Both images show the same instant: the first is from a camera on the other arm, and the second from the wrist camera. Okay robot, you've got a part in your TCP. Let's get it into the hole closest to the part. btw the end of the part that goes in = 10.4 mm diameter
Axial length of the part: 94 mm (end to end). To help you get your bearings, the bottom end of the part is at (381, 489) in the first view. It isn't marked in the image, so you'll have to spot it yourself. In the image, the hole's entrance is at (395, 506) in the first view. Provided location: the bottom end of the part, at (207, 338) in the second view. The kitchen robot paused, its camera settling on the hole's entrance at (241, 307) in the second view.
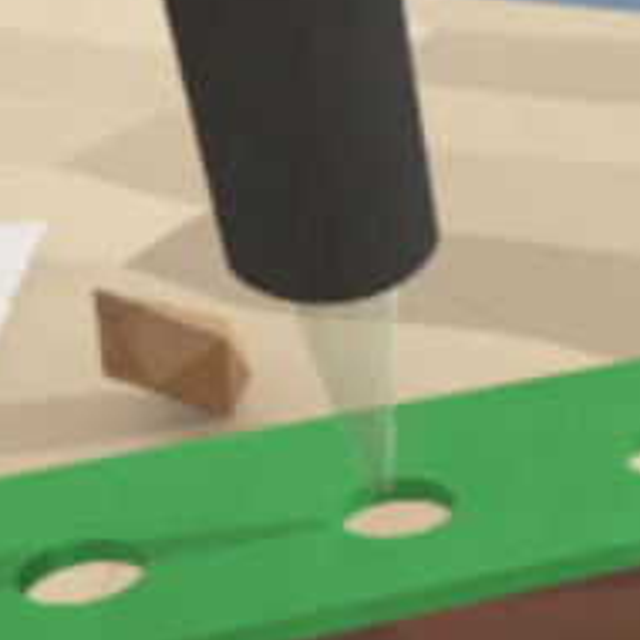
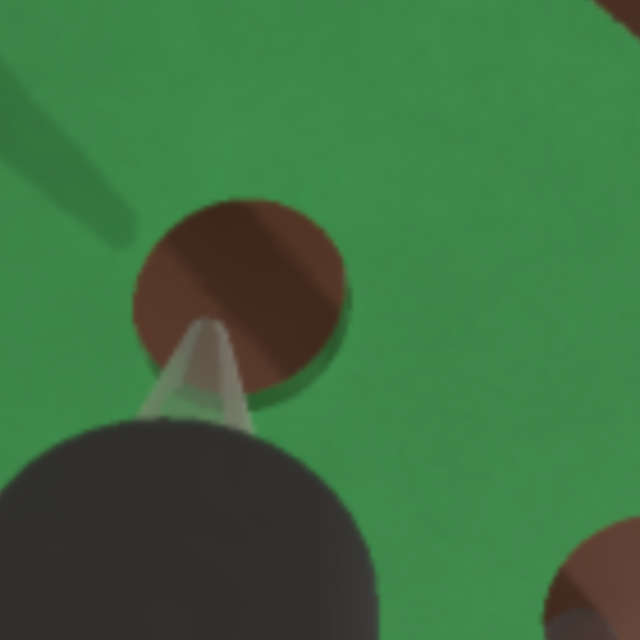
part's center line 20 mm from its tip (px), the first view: (345, 306)
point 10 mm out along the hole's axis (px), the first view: (380, 411)
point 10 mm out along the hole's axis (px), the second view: (260, 378)
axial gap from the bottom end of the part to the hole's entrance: 3.0 mm
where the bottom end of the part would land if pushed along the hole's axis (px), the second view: (202, 317)
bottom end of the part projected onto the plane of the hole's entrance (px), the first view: (385, 516)
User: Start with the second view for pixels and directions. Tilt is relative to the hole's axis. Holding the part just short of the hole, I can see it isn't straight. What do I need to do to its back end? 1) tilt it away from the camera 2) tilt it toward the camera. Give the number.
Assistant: 2
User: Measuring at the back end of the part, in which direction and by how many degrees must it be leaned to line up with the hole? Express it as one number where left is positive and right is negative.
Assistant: -9°
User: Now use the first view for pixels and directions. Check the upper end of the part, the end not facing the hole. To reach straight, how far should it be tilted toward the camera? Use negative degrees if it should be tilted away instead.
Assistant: -9°
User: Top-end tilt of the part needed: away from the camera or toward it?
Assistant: The top end needs tilting 9° away from the camera.
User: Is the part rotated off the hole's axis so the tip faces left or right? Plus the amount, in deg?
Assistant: 2 deg right
